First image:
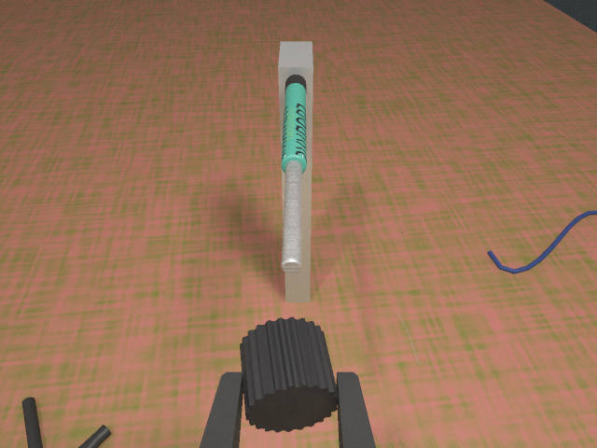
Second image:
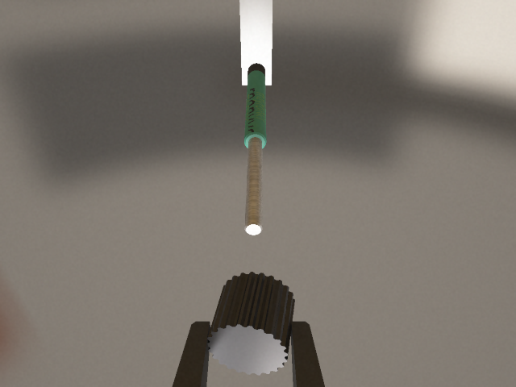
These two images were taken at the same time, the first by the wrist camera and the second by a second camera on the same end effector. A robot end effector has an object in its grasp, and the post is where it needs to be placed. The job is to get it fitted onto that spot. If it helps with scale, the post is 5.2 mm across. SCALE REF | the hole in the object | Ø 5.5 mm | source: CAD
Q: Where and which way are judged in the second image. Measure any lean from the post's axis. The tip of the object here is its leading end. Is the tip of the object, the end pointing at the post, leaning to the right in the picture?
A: Yes
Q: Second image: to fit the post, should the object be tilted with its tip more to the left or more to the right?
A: left
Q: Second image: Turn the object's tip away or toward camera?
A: toward
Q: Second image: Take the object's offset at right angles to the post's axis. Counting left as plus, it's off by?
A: -2 mm
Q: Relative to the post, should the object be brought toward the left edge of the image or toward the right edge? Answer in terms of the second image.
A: It should be brought toward the left edge.
